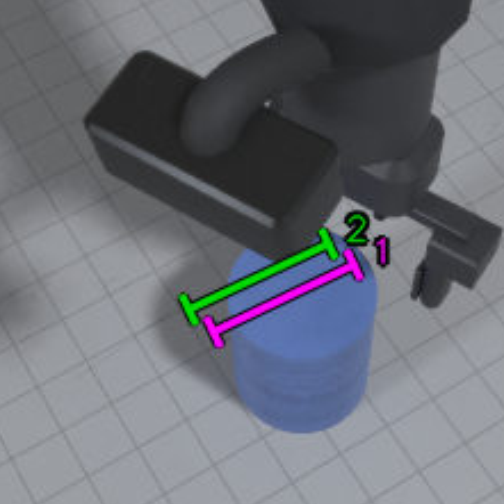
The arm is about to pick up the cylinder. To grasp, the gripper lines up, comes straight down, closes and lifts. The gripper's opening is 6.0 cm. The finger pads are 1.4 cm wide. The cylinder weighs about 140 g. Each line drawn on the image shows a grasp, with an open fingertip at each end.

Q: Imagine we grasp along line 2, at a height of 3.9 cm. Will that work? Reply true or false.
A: false
